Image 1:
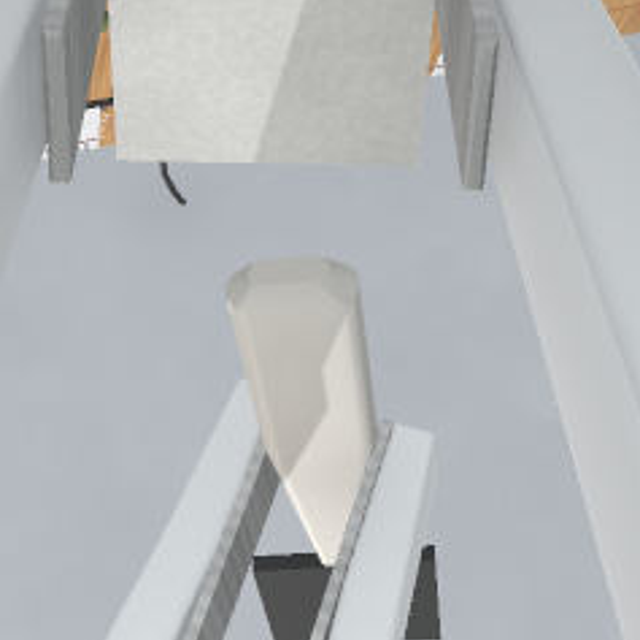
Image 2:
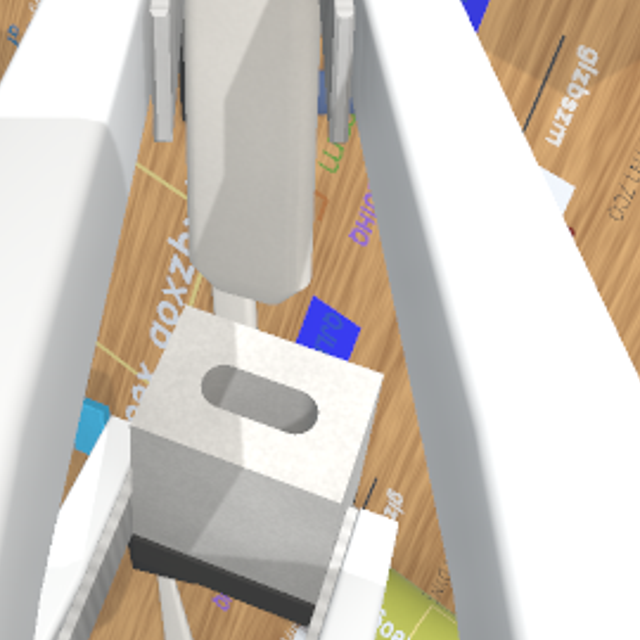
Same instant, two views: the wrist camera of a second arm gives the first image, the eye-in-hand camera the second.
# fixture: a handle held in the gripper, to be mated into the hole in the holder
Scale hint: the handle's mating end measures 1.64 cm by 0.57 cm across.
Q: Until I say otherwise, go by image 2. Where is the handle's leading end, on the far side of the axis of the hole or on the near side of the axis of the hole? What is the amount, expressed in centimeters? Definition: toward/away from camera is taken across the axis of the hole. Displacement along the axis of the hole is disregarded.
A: far side, 0.05 cm
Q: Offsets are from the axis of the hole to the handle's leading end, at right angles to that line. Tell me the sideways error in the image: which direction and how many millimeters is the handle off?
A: Left, 2.8 mm
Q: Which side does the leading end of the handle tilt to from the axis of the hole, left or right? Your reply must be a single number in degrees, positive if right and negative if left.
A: 3
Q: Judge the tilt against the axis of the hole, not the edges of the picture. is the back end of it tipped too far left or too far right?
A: left
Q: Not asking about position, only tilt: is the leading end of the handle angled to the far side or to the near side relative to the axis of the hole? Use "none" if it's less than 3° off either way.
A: near side
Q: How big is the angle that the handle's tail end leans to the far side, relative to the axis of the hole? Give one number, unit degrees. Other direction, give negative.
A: 13
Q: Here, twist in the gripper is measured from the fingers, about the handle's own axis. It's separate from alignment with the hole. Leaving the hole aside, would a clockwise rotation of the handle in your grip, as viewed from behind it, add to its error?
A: Yes
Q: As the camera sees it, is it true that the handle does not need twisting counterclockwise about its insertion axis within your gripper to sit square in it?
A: No
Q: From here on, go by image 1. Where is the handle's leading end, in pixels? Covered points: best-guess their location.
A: (288, 270)
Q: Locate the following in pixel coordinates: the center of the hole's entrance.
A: (269, 96)
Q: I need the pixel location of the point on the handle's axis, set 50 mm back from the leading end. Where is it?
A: (322, 447)
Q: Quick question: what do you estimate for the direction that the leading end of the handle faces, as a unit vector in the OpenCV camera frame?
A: [-0.08, -0.66, -0.74]
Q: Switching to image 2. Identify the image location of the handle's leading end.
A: (249, 288)
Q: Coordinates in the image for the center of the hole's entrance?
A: (259, 399)
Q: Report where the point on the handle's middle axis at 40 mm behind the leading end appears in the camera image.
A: (251, 31)
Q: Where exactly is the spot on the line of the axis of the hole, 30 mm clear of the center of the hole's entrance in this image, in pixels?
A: (271, 283)
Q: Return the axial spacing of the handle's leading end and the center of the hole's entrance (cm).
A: 2.74 cm
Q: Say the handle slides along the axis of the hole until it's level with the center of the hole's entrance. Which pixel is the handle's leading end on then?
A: (240, 393)
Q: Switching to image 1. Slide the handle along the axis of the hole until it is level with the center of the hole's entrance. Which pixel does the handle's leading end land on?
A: (295, 98)
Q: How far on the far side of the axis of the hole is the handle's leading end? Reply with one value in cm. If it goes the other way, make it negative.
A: -0.02
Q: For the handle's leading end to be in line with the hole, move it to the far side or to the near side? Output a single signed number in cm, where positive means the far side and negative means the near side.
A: 0.02
